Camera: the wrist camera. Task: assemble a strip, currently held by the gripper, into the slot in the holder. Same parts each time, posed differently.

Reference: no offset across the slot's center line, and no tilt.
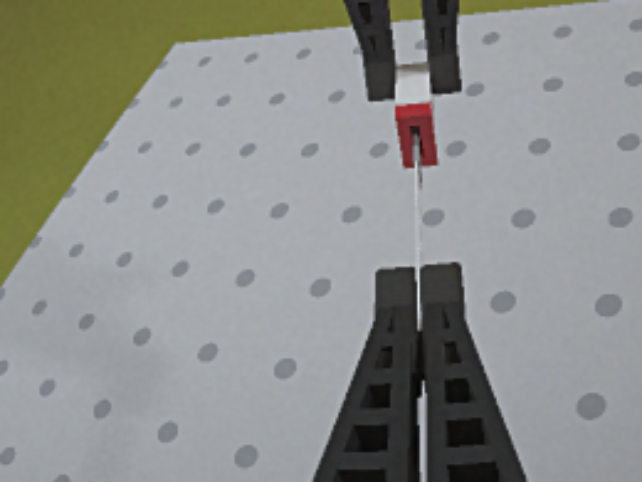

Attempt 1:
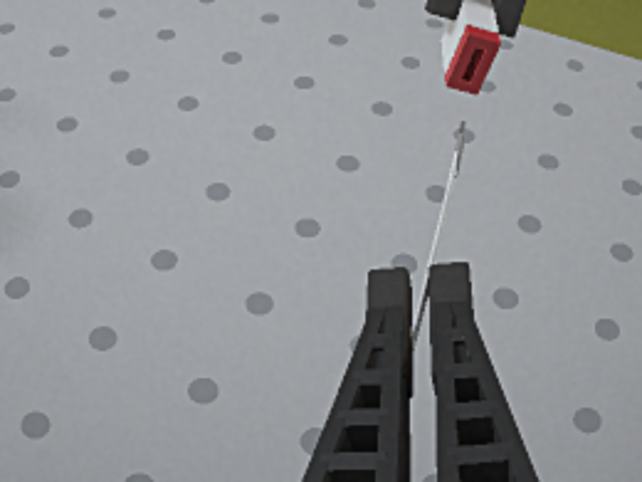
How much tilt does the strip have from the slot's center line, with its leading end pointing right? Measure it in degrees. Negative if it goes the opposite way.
13.6

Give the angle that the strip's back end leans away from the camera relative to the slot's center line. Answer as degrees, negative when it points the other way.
5.3

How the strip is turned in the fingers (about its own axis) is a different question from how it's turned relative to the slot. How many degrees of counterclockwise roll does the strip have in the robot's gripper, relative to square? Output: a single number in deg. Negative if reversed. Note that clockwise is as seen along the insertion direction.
-6.9
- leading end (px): (462, 133)

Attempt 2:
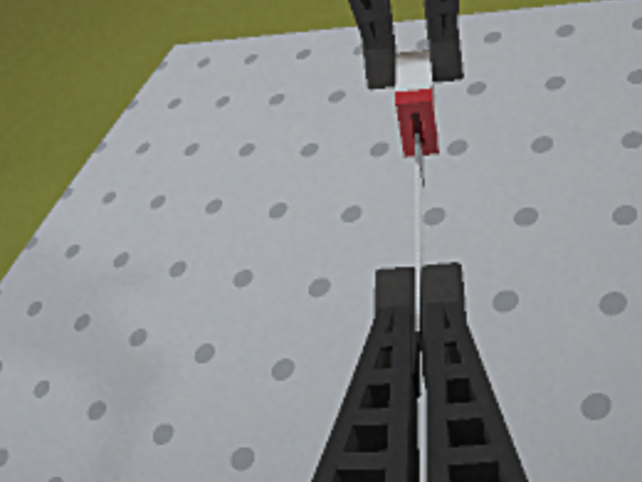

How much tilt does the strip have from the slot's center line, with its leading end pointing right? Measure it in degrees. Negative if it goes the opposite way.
0.5

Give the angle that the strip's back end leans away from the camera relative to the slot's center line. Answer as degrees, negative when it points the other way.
1.3

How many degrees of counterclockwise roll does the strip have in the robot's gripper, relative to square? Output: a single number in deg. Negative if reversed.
1.8
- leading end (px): (419, 146)

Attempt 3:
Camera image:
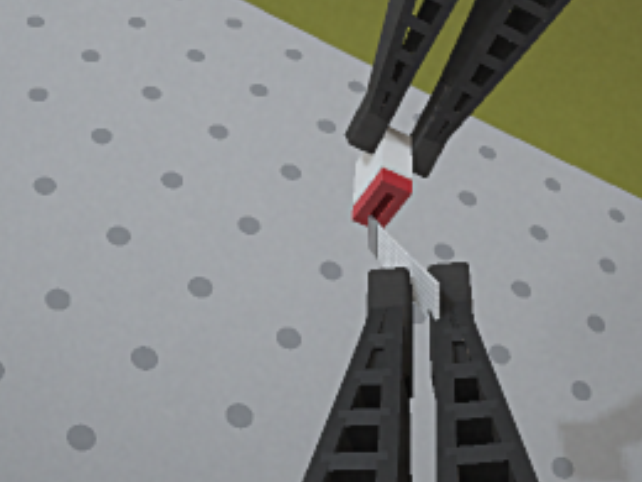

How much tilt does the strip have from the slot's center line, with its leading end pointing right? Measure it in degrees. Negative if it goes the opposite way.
-12.8

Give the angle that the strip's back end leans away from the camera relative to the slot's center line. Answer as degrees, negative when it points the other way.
-31.9

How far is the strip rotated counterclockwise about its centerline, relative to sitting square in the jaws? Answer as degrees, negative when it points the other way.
-6.0
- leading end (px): (370, 232)
